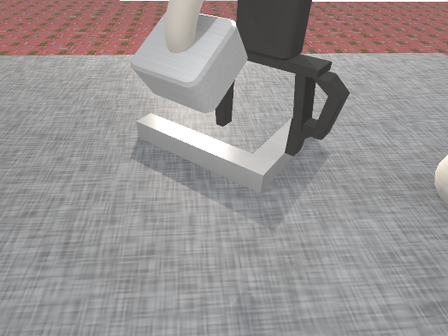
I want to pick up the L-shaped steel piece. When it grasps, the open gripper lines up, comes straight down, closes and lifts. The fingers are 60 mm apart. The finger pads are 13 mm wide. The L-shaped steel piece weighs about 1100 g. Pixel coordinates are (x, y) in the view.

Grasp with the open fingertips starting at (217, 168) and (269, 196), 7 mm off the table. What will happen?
A finger hits the L-shaped steel piece on the way in.
